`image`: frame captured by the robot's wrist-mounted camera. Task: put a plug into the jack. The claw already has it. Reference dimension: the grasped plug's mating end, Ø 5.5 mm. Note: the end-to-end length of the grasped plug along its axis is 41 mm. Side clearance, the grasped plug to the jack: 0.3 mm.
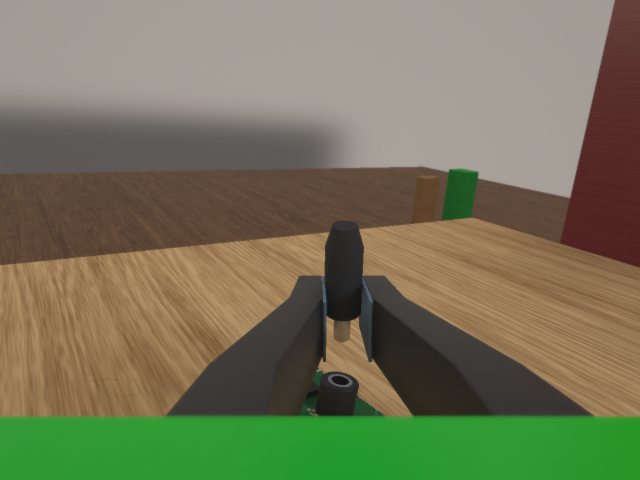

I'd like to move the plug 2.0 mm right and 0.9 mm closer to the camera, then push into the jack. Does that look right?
No. Tilt the plug's back end 7 degrees right and 13 degrees farther from the camera, pivoting on its tip. Then make that move, and push it straight in.
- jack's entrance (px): (340, 380)
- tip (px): (341, 339)
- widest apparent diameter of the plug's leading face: 12 px
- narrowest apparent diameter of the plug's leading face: 7 px
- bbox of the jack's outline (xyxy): [331, 375, 348, 385]
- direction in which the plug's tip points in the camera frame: [0.00, 0.91, 0.42]
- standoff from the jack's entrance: 14.3 mm
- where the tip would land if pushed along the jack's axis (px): (334, 378)
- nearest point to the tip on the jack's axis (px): (347, 341)
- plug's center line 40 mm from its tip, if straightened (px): (362, 221)
